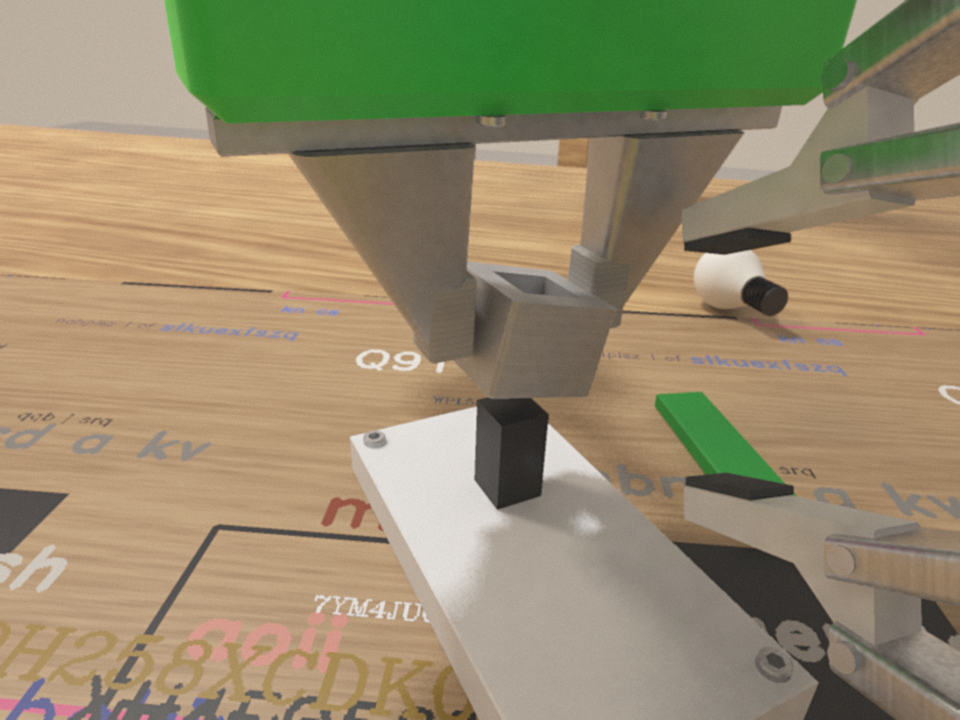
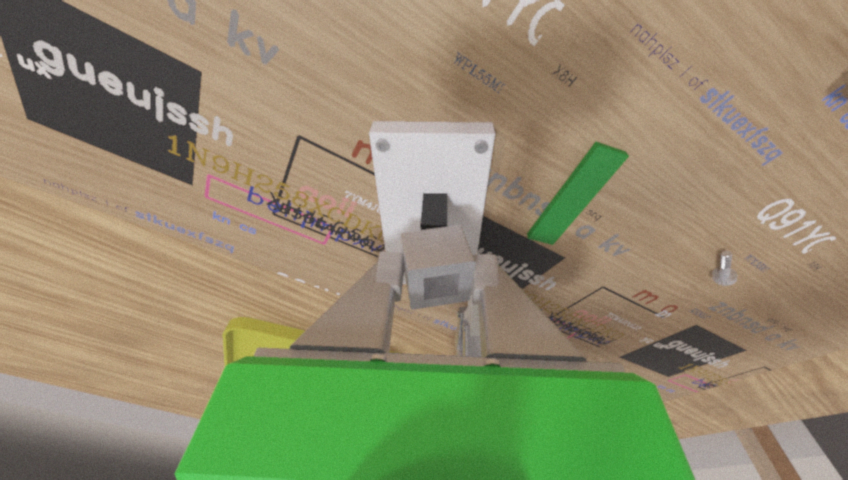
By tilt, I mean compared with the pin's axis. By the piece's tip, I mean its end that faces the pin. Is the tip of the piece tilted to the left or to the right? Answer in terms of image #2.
The tip is tilted to the left.

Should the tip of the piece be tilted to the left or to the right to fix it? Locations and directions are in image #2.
The tip should be tilted to the right.

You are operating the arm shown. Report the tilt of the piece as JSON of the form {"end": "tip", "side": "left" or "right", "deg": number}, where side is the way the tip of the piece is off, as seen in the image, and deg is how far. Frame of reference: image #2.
{"end": "tip", "side": "left", "deg": 12.9}

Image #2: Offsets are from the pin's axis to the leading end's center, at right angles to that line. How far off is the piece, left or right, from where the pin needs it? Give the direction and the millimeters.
0.7 mm left

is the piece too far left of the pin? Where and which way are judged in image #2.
yes

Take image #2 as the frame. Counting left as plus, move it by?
-0.7 mm
